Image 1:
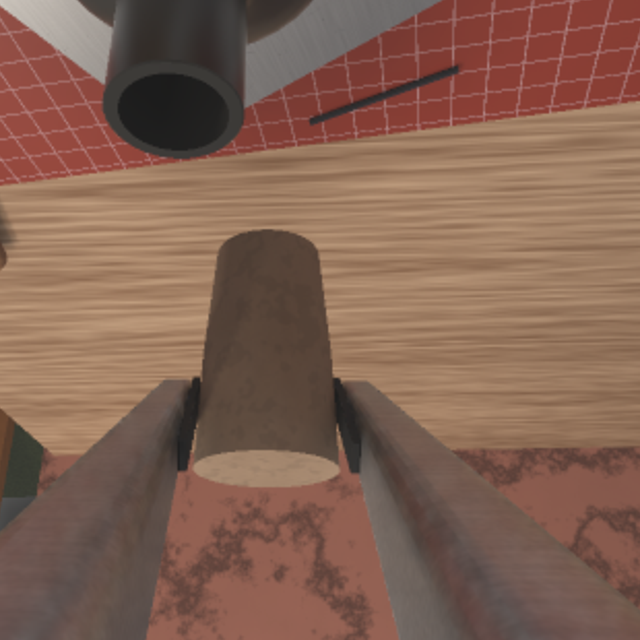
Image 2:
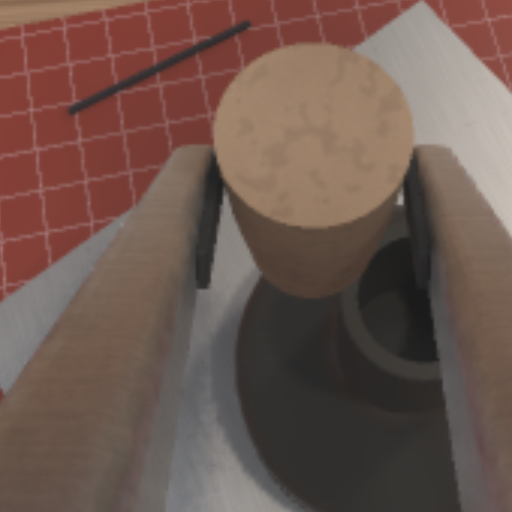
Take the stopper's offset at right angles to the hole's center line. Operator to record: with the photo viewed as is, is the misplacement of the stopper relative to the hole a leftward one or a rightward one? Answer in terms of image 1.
Rightward
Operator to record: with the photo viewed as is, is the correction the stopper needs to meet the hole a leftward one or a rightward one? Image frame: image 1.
Leftward
